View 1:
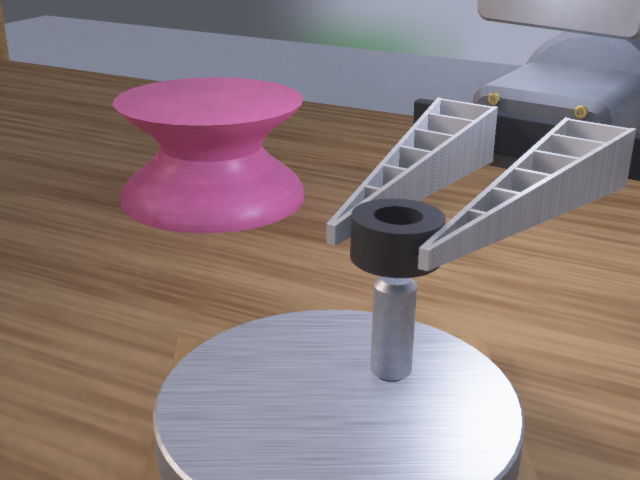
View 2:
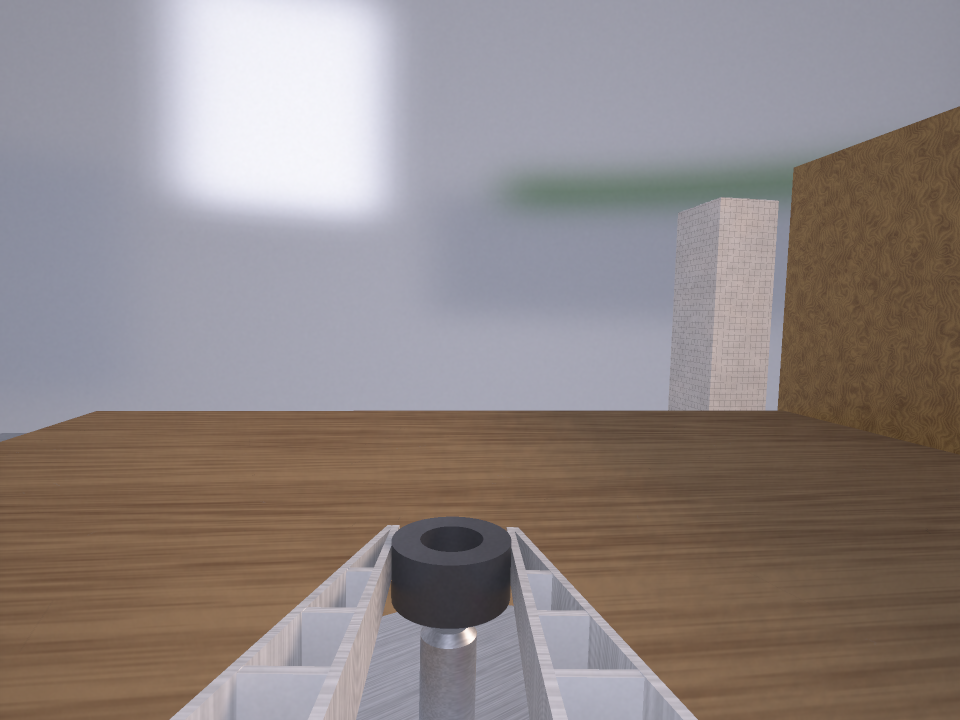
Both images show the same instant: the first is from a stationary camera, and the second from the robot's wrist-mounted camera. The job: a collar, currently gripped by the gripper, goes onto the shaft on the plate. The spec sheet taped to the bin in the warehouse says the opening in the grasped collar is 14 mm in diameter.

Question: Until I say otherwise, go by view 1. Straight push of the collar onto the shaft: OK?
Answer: Yes. It's lined up and straight, so push it straight on.
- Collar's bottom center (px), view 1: (395, 258)
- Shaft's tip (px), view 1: (395, 278)
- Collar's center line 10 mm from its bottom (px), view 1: (397, 226)
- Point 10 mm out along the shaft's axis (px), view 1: (397, 247)
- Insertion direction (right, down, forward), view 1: [-0.01, 0.91, 0.41]
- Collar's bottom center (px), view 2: (450, 596)
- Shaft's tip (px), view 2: (448, 623)
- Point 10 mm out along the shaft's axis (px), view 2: (449, 580)
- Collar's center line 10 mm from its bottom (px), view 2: (451, 553)
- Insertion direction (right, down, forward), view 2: [-0.02, 1.00, 0.08]
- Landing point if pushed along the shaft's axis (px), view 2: (450, 623)
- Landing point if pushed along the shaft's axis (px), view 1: (394, 278)
